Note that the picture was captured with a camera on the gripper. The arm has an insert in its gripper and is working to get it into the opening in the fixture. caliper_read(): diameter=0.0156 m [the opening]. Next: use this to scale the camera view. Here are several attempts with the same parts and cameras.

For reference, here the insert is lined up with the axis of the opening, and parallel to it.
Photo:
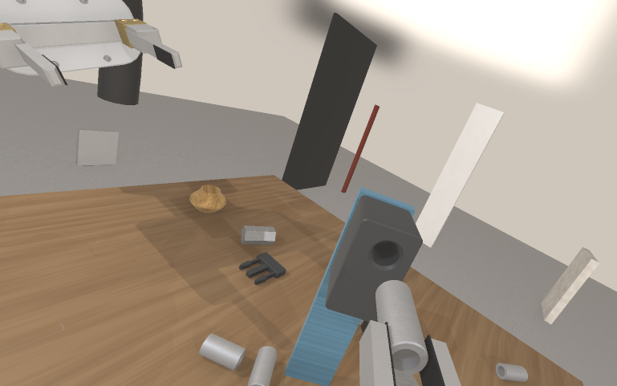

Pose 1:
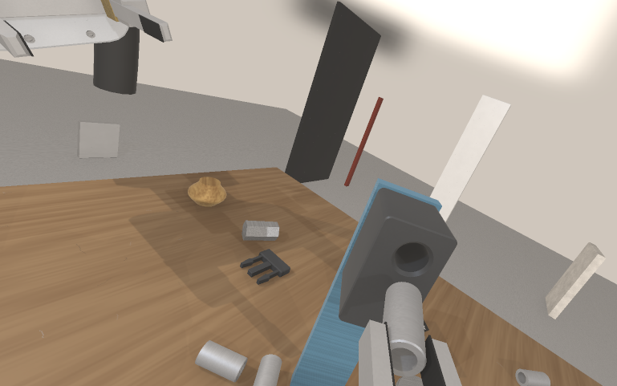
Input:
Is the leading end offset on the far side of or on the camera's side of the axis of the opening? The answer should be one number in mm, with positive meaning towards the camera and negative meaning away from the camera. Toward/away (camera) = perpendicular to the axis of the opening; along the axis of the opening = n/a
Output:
-10.9

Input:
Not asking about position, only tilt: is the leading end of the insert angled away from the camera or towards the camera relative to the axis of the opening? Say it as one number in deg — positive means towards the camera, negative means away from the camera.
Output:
-5.8

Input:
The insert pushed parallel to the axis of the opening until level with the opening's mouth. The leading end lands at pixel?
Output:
(400,282)

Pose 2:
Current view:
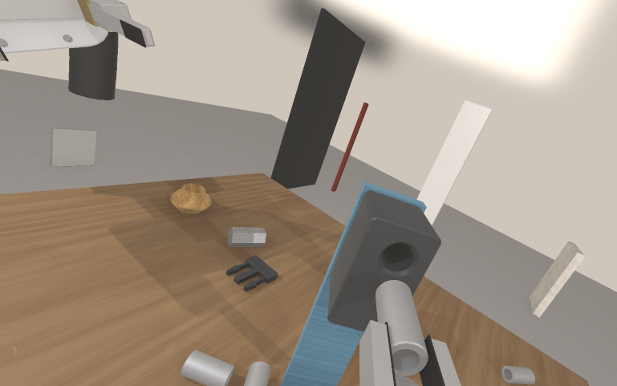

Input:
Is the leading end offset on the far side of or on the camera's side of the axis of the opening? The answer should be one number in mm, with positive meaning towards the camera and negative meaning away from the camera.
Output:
-8.5

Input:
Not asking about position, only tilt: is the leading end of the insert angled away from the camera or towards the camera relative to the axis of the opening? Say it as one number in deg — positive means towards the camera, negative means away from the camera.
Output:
-0.9

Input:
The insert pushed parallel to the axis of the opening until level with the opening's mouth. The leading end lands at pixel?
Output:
(389,277)

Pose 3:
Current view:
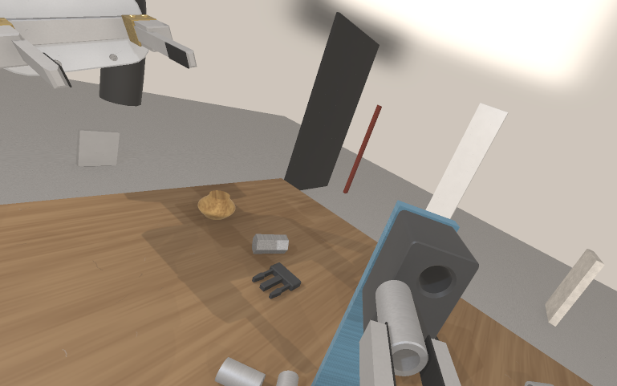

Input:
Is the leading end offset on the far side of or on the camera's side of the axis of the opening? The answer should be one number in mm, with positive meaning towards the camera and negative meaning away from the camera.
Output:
7.7

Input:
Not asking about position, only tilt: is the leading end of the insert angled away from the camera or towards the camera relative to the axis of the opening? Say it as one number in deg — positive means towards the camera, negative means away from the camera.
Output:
-0.1

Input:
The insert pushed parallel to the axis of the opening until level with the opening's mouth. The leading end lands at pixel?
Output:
(390,279)

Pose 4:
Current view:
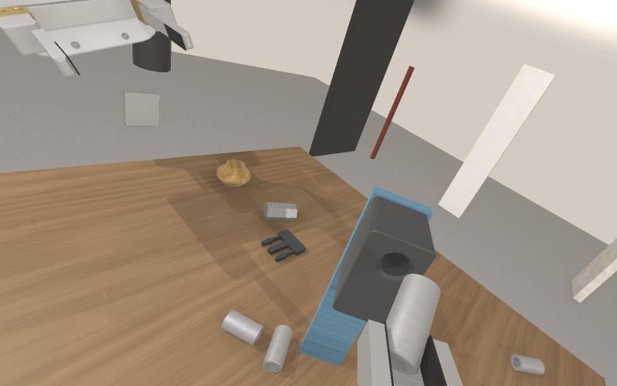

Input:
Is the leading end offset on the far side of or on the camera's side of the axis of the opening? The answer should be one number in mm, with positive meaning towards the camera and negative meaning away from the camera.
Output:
9.7

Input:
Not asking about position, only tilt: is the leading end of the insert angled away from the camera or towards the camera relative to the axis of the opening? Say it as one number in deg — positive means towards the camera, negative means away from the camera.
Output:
10.6

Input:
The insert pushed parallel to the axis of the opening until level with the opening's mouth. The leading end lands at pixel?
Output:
(416,250)

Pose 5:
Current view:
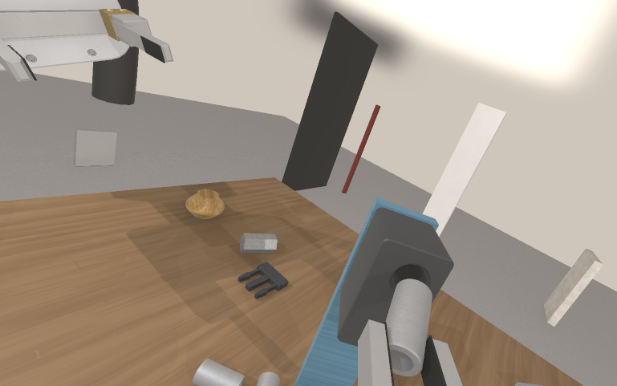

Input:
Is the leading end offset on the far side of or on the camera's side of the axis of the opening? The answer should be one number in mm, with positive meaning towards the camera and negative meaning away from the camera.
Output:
0.1

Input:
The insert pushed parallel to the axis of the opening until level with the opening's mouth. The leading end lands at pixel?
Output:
(410,280)

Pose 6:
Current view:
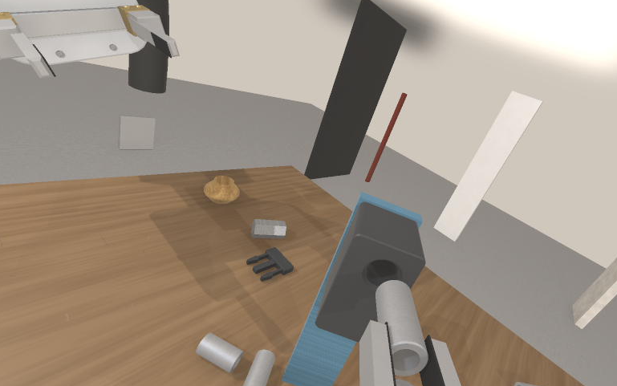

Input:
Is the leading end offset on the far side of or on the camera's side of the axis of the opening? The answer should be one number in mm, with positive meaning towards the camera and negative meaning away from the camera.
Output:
-2.1

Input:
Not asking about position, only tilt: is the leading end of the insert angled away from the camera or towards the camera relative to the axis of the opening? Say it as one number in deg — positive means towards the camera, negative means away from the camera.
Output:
-2.1

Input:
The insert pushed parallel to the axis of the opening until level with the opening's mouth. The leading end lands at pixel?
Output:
(392,279)

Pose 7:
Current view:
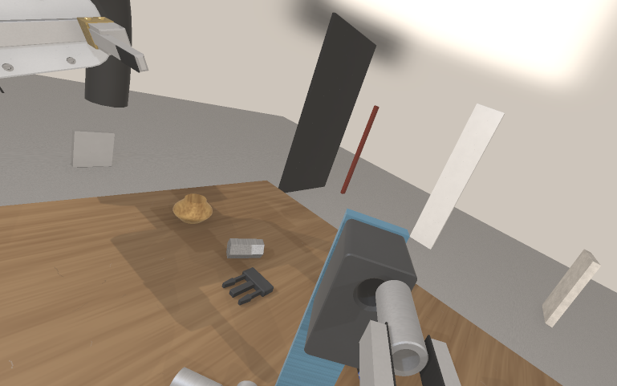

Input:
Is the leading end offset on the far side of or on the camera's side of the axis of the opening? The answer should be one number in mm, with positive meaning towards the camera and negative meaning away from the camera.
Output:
2.9

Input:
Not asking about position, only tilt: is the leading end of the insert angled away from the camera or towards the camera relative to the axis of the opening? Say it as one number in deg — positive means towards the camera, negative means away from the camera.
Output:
0.0

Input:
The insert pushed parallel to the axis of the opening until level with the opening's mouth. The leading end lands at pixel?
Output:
(391,287)
